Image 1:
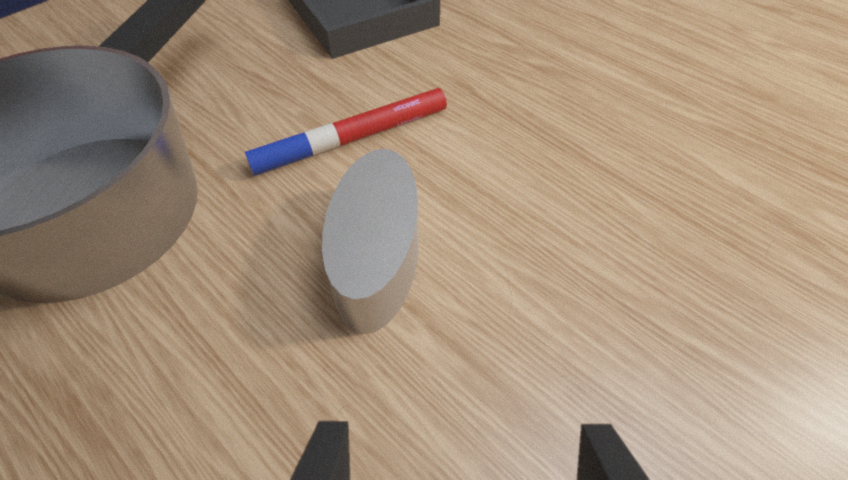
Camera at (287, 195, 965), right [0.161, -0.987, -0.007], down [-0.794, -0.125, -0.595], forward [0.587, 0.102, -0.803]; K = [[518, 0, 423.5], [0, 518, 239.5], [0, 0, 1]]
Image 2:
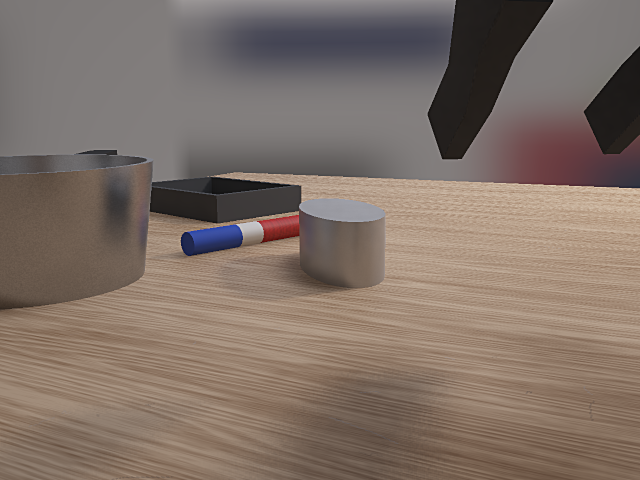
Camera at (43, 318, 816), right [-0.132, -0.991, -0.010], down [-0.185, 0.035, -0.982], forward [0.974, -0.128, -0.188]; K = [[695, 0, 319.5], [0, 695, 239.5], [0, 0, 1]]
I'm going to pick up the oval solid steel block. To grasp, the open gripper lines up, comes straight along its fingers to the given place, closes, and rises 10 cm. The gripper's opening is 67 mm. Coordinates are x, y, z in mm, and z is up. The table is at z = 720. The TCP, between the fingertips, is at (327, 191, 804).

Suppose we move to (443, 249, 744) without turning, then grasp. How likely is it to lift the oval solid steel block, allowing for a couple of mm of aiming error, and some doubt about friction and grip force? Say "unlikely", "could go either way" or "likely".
likely

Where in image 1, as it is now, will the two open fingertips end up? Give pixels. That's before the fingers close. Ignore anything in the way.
(311, 240) and (437, 241)
